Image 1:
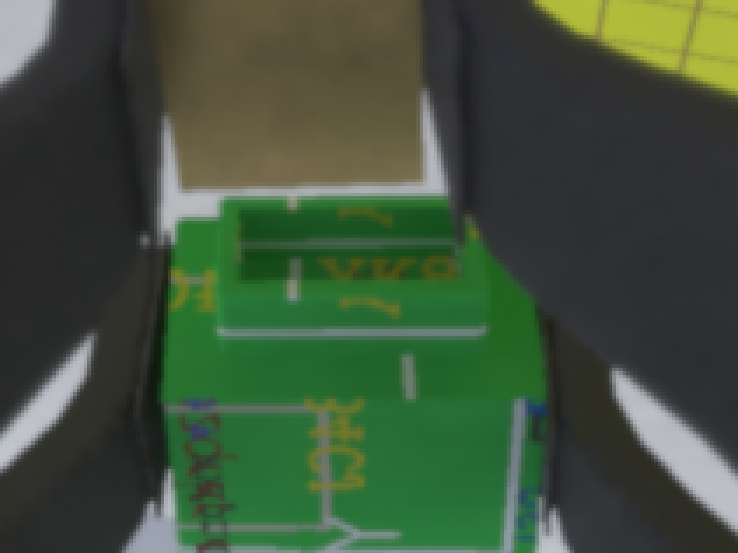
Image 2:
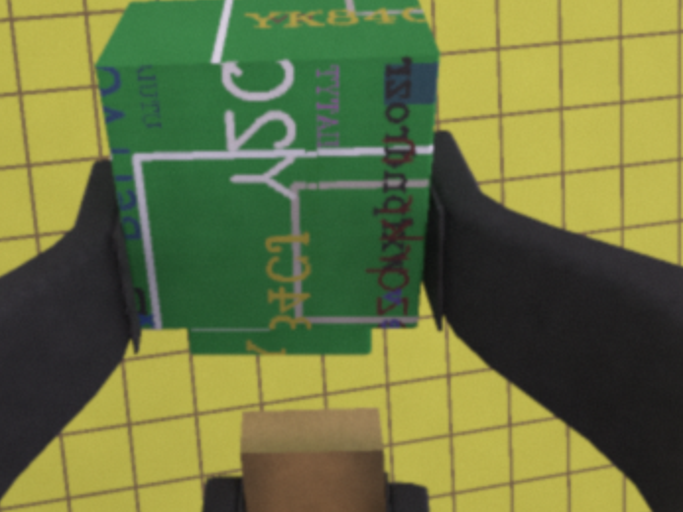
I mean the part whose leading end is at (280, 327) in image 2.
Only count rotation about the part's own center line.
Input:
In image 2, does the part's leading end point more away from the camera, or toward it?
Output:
away

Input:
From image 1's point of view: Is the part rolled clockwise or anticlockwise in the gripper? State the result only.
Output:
anticlockwise

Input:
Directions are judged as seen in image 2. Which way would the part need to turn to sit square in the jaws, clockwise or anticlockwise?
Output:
anticlockwise
